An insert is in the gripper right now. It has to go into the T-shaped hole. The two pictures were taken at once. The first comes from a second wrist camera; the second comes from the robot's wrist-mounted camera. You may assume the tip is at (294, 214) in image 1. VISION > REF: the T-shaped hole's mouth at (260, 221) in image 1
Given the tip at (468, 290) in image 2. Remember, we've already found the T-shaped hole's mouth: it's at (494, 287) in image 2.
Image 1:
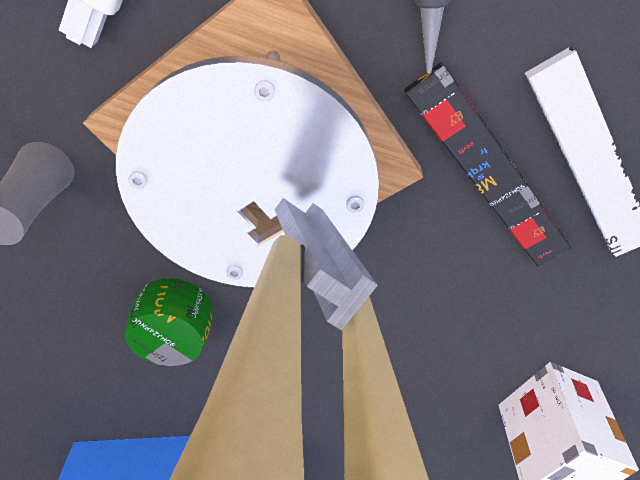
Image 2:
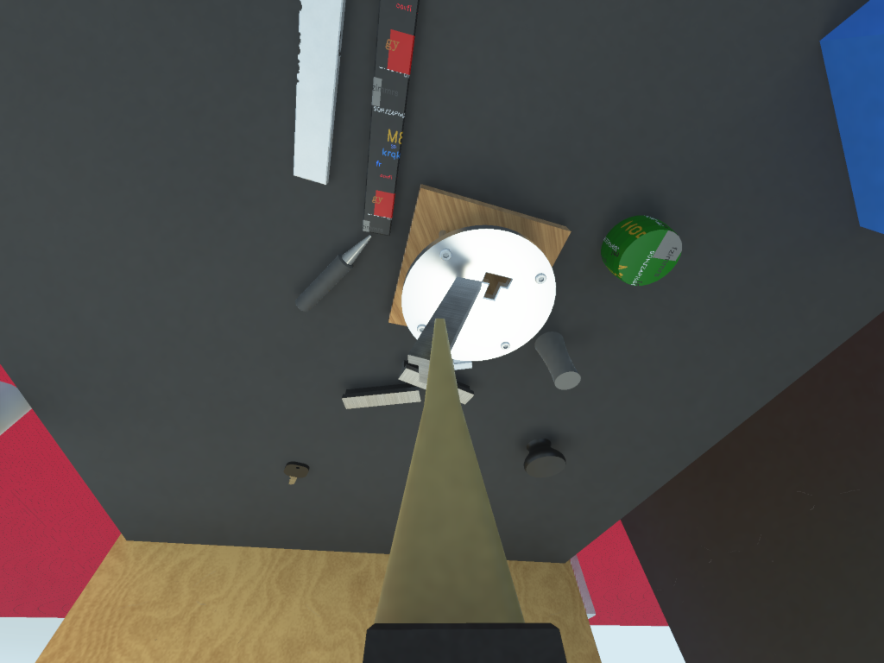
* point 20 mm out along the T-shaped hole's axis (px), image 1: (254, 255)
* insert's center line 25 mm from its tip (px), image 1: (307, 237)
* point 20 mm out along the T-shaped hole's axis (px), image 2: (500, 306)
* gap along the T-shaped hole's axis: 10 mm
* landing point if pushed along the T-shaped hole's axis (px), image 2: (466, 281)
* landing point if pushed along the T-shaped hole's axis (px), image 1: (296, 199)
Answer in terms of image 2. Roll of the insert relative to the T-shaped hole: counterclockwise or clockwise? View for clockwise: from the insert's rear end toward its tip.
counterclockwise
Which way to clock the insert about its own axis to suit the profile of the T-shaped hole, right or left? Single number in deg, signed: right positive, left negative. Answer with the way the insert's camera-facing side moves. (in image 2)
15
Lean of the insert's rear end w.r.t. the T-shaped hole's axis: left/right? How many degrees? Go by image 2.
21° left
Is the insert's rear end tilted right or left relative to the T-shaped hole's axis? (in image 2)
left
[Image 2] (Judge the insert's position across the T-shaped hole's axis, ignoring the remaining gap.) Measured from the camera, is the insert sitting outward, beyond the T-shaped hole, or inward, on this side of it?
Inward
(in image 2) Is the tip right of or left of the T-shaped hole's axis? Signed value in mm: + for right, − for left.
-14
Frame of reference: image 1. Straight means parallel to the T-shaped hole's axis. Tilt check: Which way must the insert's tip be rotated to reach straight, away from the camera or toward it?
The tip must be rotated 20° toward the camera.
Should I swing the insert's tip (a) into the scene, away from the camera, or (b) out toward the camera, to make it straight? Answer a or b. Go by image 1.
b
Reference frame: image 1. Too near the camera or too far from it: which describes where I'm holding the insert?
Too near the camera.
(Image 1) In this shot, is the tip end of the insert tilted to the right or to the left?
It's tilted to the left.
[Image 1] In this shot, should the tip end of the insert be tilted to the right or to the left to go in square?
It should be tilted to the right.
